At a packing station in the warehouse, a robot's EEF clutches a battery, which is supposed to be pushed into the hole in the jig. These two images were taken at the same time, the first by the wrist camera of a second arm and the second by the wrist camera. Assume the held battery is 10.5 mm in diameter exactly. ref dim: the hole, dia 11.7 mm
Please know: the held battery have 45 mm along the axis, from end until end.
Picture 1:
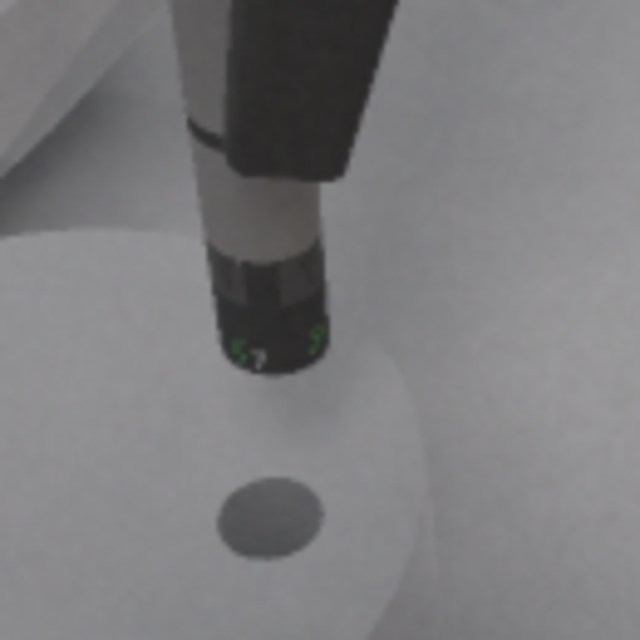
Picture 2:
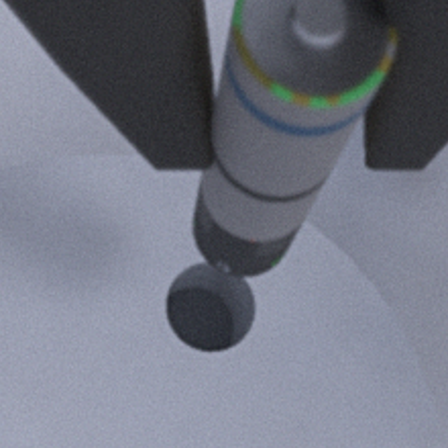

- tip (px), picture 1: (275, 341)
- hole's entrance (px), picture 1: (270, 517)
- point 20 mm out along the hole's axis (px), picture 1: (237, 392)
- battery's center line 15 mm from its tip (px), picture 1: (261, 214)
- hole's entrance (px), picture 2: (210, 307)
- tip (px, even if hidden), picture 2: (242, 229)
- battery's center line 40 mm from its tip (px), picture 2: (305, 53)
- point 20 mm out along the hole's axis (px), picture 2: (231, 283)
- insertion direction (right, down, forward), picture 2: [-0.19, 0.01, 0.98]
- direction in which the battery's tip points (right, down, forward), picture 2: [-0.15, 0.09, 0.98]
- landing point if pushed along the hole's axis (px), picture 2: (214, 270)
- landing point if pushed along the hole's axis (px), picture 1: (313, 510)
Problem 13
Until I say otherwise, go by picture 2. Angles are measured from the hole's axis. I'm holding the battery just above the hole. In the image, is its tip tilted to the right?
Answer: Yes
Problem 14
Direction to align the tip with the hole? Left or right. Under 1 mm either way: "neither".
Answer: neither
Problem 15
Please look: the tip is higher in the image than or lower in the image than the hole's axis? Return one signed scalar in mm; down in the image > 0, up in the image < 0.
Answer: -5
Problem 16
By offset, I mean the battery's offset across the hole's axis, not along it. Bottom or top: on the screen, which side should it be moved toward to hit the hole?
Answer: bottom
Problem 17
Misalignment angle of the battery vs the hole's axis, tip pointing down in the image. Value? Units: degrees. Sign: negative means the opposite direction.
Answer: 5
